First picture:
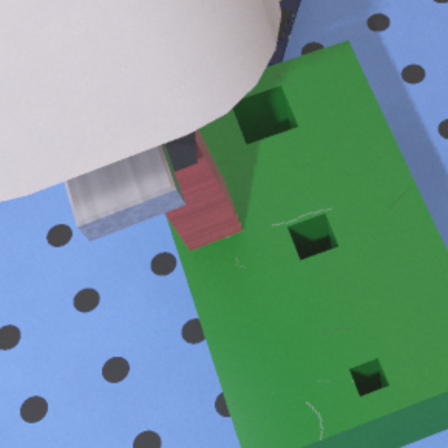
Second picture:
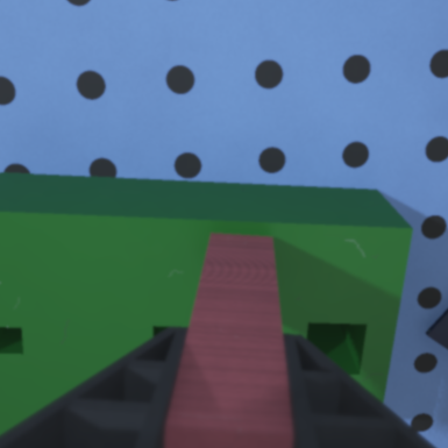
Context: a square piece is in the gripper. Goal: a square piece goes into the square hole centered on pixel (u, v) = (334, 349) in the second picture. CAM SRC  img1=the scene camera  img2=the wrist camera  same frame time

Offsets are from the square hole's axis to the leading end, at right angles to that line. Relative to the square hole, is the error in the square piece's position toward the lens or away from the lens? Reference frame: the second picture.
Toward the lens
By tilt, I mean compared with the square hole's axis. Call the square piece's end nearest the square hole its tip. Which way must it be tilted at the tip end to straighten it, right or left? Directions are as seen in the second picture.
left
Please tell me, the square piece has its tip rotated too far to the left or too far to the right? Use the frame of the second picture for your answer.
Too far to the right.
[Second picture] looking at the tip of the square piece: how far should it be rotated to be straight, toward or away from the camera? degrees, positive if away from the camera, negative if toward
-4.7°
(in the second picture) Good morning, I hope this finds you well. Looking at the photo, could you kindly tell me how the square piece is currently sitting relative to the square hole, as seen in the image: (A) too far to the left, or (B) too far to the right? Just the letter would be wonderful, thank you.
A
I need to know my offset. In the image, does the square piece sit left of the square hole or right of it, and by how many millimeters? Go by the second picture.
Left of it, 16 mm
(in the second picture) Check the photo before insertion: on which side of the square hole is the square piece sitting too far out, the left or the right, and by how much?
The left, 16 mm
